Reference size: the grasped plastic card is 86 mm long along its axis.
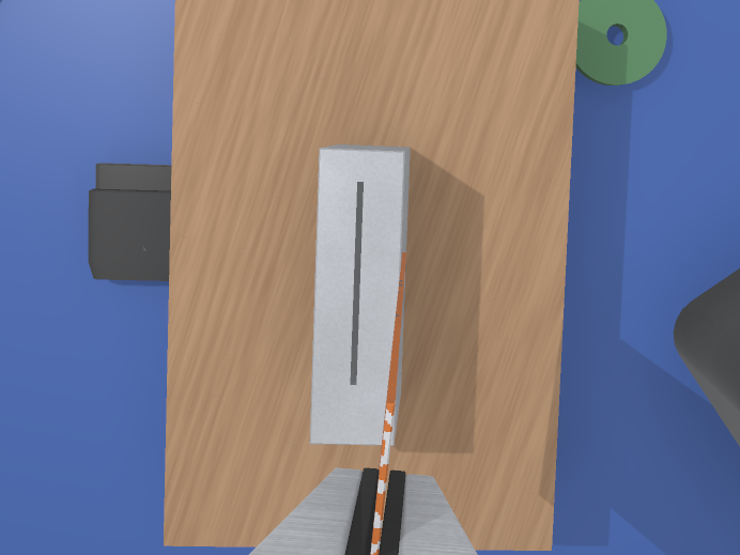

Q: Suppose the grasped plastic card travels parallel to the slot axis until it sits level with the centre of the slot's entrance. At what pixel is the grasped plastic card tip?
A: [399, 328]
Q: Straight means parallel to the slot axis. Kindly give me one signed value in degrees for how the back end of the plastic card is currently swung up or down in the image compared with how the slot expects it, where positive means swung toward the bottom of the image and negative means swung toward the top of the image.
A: +2°
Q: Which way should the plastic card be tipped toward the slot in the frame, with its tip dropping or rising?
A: dropping
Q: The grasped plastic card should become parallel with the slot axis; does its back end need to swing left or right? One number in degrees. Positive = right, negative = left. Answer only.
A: -1
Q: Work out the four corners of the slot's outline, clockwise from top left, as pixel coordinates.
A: [357, 184], [363, 184], [356, 382], [350, 382]
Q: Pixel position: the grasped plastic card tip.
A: [391, 372]
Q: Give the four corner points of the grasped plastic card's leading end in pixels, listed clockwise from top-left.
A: [401, 258], [405, 258], [381, 483], [377, 483]
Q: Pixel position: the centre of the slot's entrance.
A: [356, 284]
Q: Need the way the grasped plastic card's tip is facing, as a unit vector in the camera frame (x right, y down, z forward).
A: [-0.08, -0.09, 0.99]
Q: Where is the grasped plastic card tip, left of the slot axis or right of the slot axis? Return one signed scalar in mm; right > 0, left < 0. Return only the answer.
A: 11.3
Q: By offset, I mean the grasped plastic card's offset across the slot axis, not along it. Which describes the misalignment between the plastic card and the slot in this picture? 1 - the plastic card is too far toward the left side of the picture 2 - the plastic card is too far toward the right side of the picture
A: 2
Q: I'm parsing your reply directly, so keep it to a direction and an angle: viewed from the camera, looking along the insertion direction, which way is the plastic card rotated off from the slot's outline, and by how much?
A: clockwise 4°
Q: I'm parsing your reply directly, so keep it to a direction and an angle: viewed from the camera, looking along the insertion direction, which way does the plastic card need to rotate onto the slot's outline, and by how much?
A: counterclockwise 4°
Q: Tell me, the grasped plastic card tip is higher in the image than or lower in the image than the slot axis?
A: Lower
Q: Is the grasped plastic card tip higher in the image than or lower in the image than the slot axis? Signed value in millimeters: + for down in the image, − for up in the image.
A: 12.2
